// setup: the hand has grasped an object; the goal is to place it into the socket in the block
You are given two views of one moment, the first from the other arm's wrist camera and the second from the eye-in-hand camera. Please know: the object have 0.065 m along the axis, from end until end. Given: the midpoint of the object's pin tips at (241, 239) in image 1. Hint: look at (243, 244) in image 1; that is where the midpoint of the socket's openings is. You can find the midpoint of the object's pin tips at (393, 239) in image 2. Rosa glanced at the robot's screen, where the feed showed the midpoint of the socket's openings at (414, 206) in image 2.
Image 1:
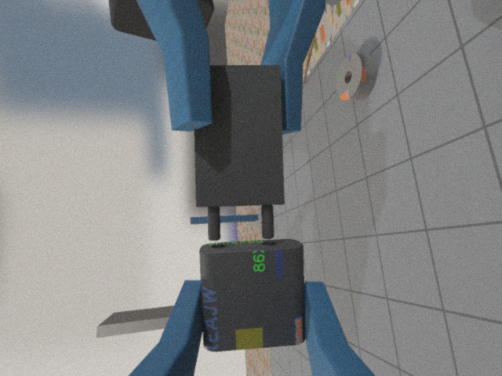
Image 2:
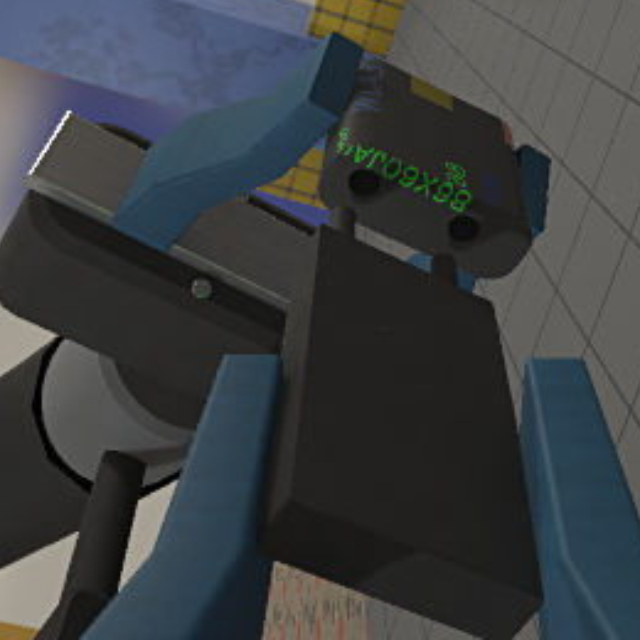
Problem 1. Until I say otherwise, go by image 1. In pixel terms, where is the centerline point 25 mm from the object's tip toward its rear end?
(239, 173)
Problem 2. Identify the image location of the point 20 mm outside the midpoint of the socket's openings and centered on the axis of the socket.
(242, 195)
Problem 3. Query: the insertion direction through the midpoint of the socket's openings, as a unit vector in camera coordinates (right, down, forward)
[0.03, 1.00, 0.04]
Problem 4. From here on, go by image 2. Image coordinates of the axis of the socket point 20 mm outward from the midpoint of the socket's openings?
(414, 278)
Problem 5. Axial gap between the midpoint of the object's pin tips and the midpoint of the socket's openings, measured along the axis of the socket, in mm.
3.7 mm
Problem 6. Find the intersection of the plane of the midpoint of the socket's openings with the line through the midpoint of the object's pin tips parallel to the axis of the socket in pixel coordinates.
(394, 226)
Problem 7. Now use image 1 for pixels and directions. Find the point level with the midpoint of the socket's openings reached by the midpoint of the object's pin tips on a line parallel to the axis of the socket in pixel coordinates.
(241, 248)
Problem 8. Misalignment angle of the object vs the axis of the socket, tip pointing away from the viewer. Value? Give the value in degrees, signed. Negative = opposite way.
-3.6
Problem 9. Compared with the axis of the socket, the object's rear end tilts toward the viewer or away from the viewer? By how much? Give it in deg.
3.6° away
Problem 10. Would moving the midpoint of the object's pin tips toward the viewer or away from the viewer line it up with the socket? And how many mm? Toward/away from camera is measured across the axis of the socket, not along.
5.8 mm away
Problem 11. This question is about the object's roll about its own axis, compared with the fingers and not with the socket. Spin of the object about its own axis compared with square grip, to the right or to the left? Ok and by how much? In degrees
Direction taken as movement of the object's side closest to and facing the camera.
29.2° left
